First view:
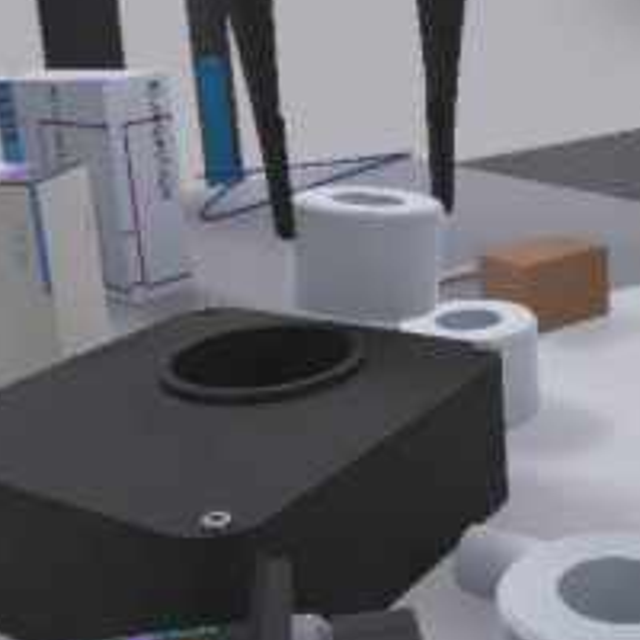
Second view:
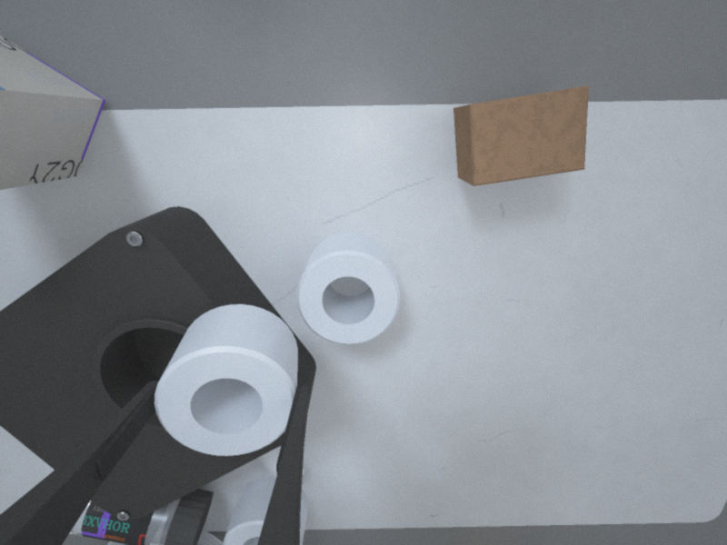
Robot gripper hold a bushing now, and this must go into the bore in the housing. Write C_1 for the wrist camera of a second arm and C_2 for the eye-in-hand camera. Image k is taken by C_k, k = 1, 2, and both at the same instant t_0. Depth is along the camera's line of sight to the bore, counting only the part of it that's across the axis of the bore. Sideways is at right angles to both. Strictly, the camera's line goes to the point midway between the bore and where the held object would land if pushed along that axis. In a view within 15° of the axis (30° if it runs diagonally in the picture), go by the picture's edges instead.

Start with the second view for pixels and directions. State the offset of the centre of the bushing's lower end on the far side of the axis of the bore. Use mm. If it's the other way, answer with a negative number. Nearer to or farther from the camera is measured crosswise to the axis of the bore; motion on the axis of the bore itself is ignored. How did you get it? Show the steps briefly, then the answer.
The second view: leading end at [241, 354], bore at [161, 380]
The first view: leading end at [362, 300], bore at [261, 354]
Let g be the gap along the axis, d the offset away from the second view's camera, and s the offset to the right in the second view
s ≈ 16.4 mm
In the second view it looks -17.9 mm out along the axis: 0.69 g + 0.72 d - 0.06 s = -17.9
In the first view it looks 9.9 mm out along the axis: 0.95 g - 0.3 d - 0.11 s = 9.9
Solving: g = 3.8 mm, d = -27.1 mm
Answer: -27.1
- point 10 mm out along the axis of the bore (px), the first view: [257, 310]
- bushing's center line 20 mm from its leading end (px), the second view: [230, 395]
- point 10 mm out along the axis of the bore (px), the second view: [146, 399]
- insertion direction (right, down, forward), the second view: [-0.01, -0.36, 0.93]
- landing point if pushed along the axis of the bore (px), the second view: [244, 348]
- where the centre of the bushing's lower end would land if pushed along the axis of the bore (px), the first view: [363, 315]
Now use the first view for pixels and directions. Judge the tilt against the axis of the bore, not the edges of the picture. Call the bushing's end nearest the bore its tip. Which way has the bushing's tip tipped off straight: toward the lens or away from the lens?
Toward the lens, by 2°.
